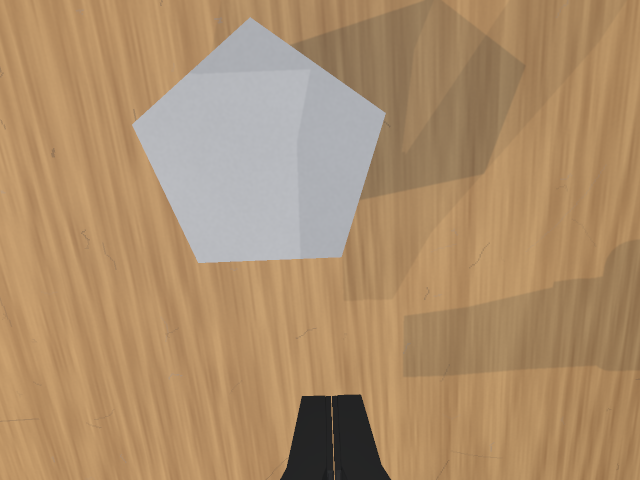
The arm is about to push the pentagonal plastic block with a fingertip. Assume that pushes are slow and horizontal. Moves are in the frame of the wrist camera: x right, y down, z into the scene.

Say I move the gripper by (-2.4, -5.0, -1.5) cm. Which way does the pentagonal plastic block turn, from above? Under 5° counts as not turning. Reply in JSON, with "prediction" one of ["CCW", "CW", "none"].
{"prediction": "CW"}

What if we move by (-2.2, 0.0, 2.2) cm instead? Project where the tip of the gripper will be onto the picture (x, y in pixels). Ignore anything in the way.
(252, 398)

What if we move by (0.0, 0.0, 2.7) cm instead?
(330, 392)
